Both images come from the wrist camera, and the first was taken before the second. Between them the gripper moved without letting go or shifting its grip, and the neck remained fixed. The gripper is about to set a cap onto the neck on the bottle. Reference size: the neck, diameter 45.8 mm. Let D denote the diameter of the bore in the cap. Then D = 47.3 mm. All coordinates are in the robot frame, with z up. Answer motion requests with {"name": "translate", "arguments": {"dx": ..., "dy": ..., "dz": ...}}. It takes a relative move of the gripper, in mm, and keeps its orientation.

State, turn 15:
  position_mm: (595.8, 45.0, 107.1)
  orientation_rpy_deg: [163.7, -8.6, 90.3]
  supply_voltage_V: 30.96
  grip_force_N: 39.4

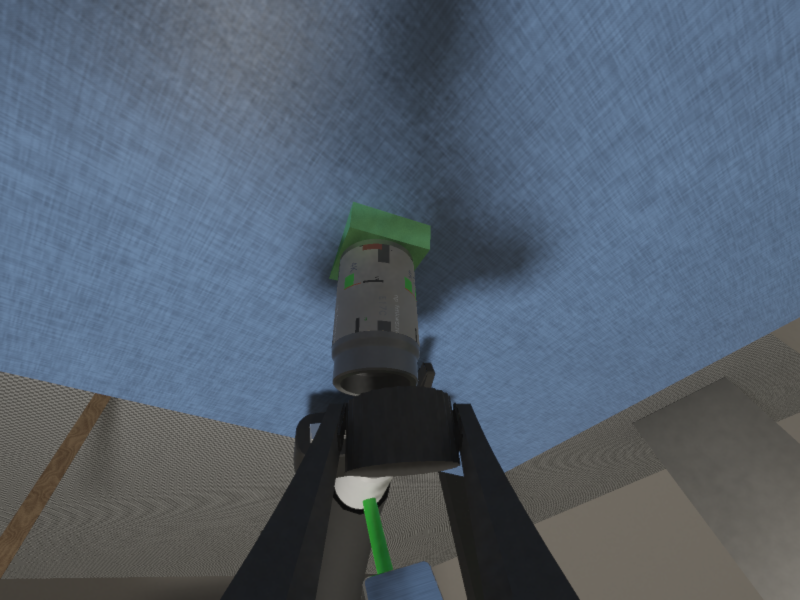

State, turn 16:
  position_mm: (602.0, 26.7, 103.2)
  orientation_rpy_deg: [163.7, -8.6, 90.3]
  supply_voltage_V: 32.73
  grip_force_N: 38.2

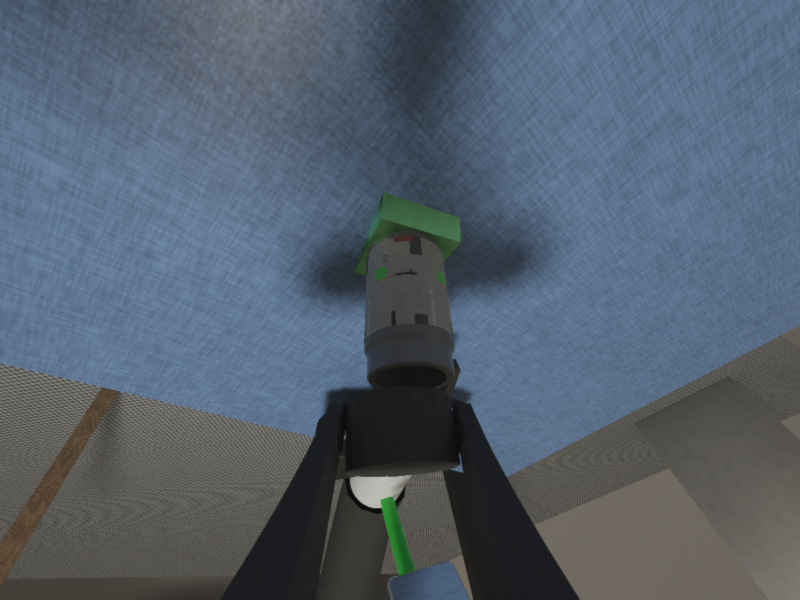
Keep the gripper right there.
{"name": "translate", "arguments": {"dx": 0.0, "dy": 0.0, "dz": 0.0}}
